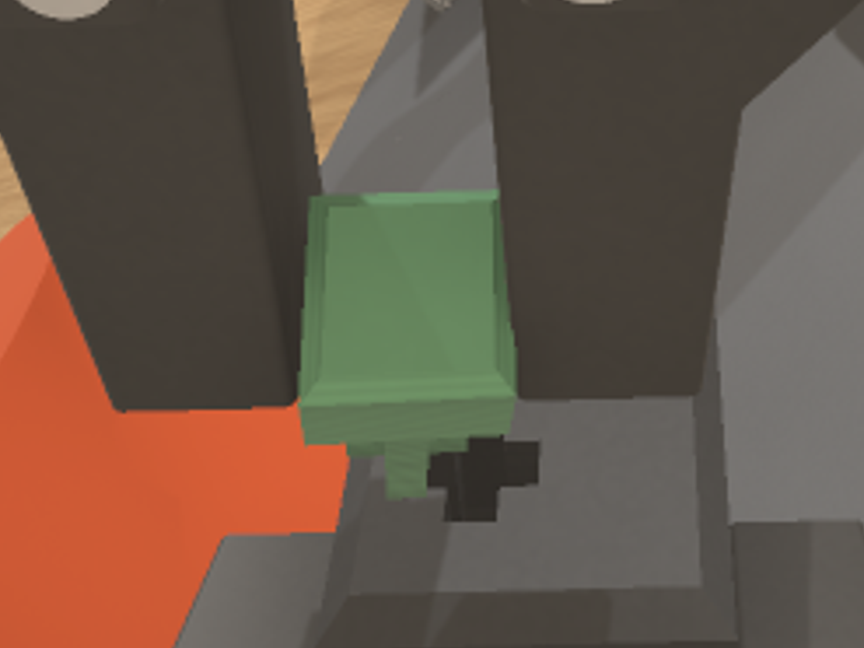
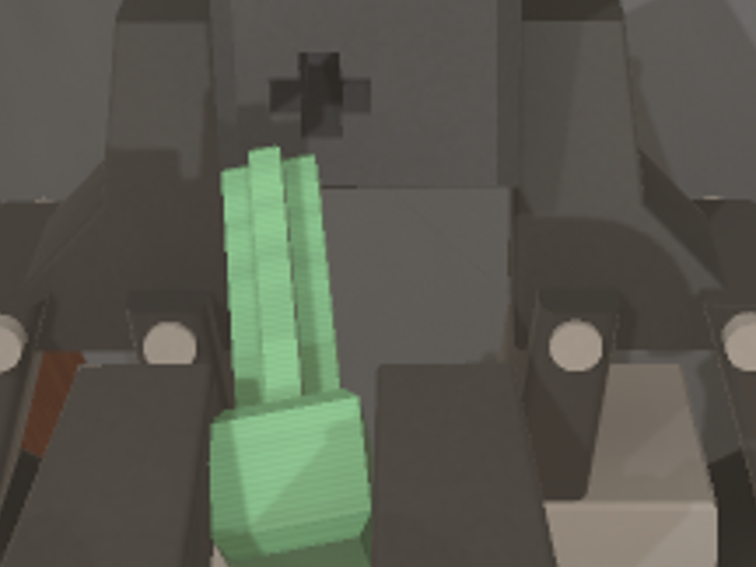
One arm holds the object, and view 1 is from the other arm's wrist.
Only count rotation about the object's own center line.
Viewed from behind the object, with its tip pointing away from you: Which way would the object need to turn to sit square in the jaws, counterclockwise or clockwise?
Clockwise
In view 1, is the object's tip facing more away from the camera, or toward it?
Away
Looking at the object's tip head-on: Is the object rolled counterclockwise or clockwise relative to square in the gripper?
Clockwise
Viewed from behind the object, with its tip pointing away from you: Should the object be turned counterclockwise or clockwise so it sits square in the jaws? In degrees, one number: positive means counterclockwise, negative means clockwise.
-3.6
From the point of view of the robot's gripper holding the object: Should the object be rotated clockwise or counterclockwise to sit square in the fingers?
Clockwise
